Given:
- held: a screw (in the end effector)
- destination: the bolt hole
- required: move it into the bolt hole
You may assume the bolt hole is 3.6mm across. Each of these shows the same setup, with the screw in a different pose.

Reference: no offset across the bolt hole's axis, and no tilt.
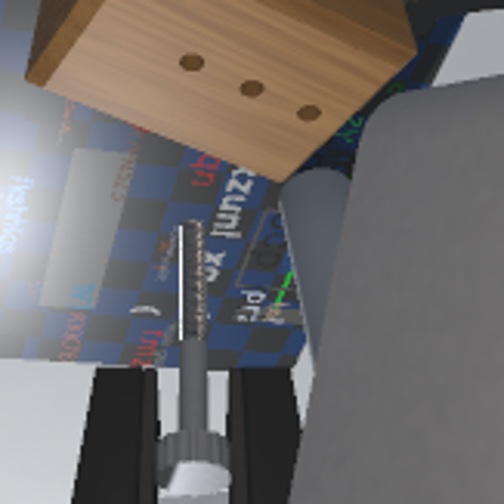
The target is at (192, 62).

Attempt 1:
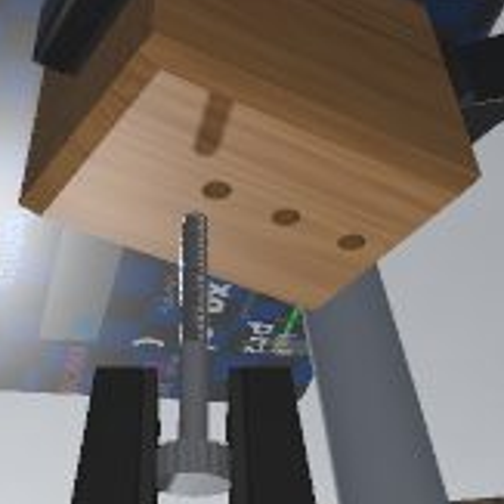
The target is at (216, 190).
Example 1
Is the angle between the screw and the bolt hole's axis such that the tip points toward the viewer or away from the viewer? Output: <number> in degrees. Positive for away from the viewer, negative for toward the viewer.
-6
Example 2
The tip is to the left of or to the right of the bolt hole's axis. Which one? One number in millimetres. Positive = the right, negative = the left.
-2.6
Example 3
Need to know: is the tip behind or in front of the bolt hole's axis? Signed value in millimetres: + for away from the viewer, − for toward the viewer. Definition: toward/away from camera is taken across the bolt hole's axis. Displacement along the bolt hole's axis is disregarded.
-1.1
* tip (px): (194, 218)

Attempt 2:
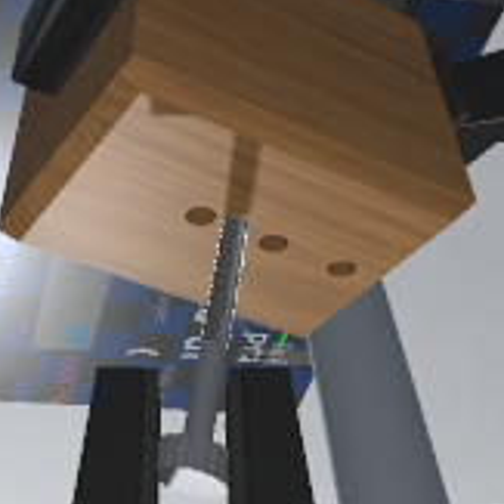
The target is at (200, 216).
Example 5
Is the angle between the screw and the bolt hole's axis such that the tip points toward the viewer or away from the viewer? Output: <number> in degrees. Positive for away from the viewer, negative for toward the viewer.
-4
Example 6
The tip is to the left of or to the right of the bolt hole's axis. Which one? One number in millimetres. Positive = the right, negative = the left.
+4.0
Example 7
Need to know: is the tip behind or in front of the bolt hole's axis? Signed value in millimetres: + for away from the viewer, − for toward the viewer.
+0.2
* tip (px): (235, 222)

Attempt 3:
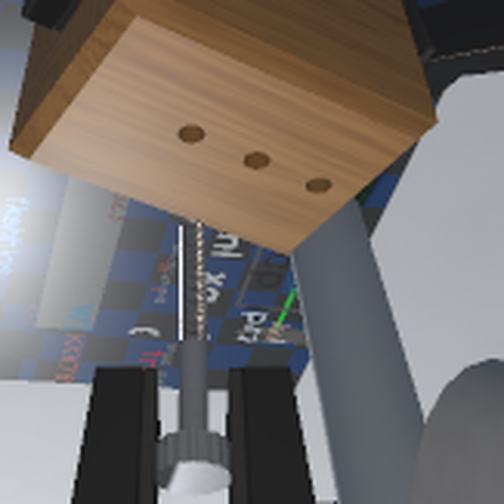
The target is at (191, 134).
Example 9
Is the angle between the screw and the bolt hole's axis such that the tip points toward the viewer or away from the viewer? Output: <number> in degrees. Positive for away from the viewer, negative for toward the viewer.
0
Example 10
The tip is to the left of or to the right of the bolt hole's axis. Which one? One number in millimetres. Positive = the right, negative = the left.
+0.1
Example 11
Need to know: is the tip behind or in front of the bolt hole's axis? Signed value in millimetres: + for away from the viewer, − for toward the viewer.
0.0
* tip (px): (192, 225)

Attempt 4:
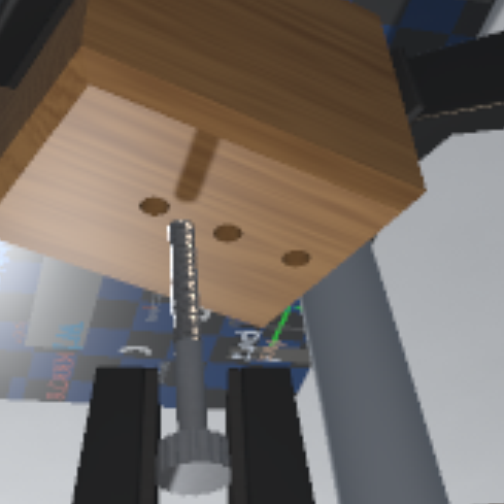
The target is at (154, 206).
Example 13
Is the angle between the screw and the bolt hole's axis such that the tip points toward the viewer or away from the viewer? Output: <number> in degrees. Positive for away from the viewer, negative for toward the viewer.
0
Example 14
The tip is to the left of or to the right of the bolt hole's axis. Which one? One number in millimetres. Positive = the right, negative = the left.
+3.2
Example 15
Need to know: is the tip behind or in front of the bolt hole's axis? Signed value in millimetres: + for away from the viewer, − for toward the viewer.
+0.7
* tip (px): (181, 225)

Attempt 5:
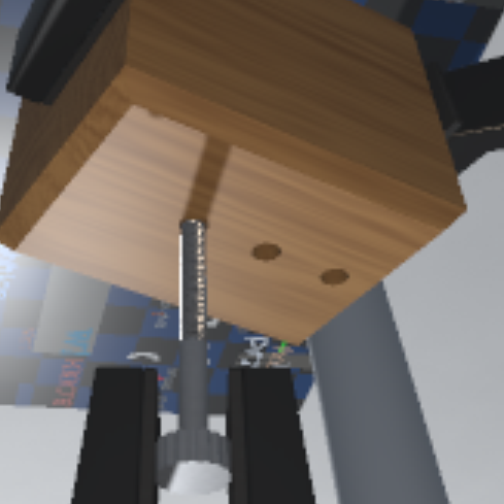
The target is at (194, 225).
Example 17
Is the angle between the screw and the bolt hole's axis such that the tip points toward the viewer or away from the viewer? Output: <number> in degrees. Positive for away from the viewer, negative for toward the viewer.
0
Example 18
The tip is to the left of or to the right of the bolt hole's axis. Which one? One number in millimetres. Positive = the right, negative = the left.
-0.1
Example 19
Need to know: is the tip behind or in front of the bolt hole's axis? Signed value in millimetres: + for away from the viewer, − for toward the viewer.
0.0
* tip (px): (192, 226)

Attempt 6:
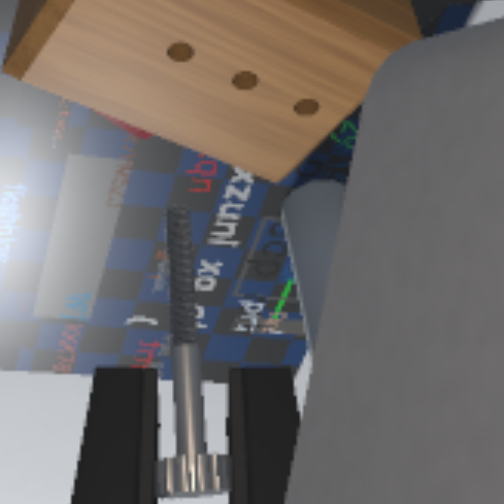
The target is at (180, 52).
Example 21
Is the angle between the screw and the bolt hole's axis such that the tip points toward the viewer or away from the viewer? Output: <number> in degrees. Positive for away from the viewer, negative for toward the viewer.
-17
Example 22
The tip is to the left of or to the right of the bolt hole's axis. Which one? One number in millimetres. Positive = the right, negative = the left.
-0.2
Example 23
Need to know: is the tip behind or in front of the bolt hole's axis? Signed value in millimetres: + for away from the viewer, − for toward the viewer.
+2.4
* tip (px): (177, 209)

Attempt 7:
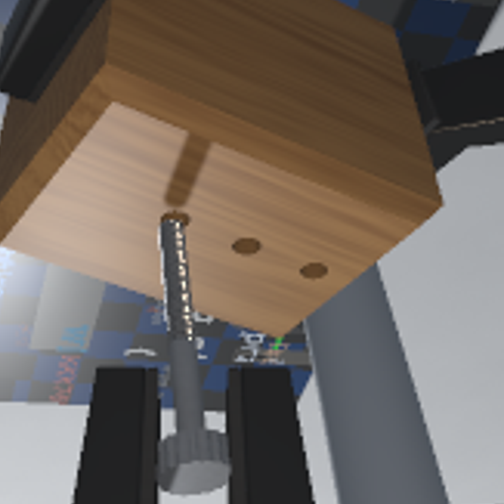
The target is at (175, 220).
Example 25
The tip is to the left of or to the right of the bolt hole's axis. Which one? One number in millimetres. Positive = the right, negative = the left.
-0.5
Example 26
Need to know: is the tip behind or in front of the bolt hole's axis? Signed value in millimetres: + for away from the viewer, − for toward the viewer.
-1.2
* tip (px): (170, 226)
